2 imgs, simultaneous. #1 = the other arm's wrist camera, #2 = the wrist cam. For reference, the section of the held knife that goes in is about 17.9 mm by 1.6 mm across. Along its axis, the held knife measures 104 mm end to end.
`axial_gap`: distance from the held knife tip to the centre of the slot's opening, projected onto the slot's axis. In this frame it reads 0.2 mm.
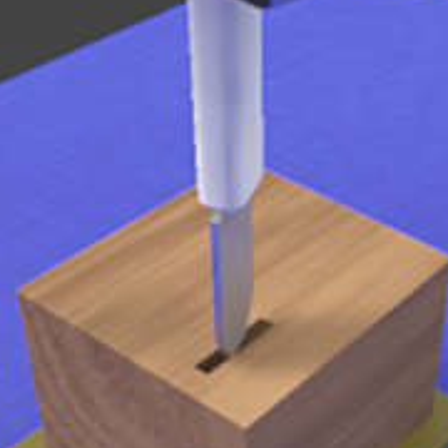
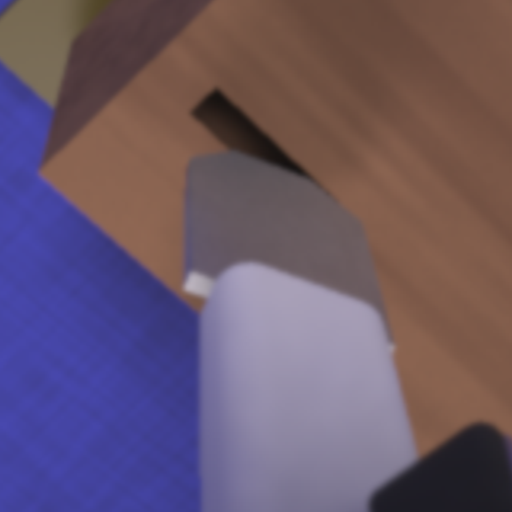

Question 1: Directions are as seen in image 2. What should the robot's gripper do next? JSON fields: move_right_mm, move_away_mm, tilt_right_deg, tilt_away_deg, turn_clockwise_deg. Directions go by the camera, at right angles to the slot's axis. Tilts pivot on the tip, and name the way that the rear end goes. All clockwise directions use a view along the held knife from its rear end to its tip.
{"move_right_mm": 0.3, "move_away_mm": -0.1, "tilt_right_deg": 0, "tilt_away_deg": 0, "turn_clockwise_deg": 22}
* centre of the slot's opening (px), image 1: (235, 345)
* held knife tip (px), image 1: (236, 345)
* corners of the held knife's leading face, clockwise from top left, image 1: (241, 332), (245, 333), (231, 359), (227, 358)
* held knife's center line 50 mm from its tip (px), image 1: (229, 122)
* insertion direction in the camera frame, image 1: [-0.07, 0.75, 0.66]
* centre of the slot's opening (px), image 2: (274, 166)
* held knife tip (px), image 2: (271, 168)
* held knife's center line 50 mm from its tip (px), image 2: (302, 403)
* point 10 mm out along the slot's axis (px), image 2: (279, 202)
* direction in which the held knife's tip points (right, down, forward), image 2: [-0.11, -0.39, 0.91]
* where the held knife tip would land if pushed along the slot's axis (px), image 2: (270, 168)
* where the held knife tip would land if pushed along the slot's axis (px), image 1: (236, 346)

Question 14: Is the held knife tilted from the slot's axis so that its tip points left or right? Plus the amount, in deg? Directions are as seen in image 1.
0°

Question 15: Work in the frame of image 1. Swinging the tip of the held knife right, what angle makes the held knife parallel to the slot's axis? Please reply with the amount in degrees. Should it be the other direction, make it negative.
0
